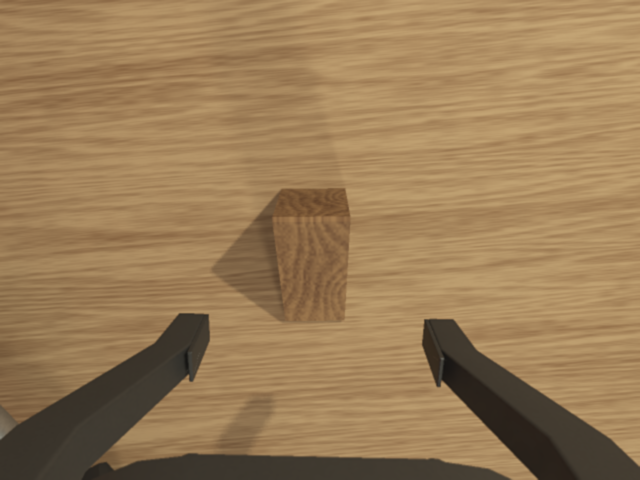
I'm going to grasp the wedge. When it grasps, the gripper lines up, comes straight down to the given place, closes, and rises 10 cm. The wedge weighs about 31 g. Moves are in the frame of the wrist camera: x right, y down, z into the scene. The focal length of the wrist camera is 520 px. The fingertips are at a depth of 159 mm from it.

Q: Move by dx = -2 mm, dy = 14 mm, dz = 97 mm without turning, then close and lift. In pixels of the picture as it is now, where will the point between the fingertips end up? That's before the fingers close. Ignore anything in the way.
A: [314, 323]

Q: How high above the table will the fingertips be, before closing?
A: 9 mm

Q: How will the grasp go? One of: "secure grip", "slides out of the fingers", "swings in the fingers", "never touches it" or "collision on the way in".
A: never touches it

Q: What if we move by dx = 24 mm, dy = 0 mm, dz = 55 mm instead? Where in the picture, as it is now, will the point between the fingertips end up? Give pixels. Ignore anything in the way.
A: [376, 306]

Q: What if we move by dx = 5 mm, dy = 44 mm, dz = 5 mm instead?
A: [333, 466]
